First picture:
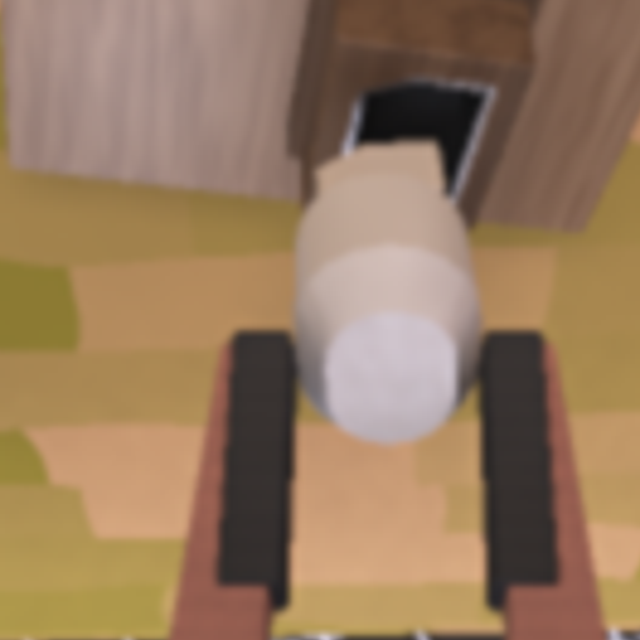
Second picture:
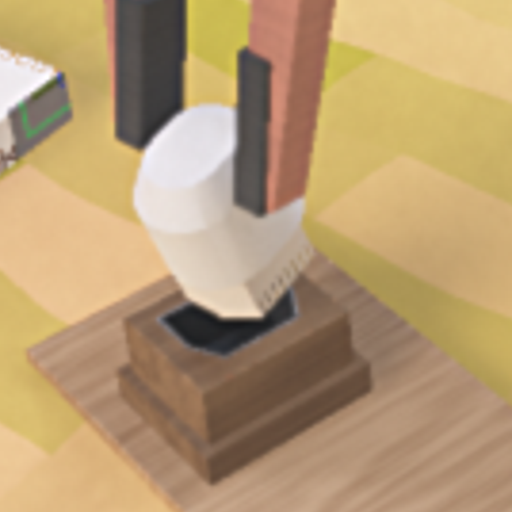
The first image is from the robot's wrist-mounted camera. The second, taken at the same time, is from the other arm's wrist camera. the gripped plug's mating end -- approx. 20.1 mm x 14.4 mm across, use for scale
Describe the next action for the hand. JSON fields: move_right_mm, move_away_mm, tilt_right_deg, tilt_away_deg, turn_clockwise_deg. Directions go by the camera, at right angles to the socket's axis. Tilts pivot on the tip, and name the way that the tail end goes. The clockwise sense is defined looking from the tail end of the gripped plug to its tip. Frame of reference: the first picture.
{"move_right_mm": 4.7, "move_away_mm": -1.8, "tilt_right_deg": -2, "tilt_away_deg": 17, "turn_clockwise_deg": 12}
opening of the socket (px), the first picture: (411, 143)
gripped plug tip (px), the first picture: (377, 217)
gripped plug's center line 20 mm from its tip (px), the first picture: (385, 309)
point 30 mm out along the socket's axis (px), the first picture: (423, 330)
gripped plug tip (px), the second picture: (257, 270)
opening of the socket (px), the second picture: (235, 313)
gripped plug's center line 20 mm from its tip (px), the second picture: (218, 196)
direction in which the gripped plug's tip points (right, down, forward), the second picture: [0.25, 0.65, 0.72]
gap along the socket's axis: 10.7 mm
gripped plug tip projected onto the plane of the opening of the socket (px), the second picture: (263, 318)
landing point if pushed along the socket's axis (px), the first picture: (375, 155)
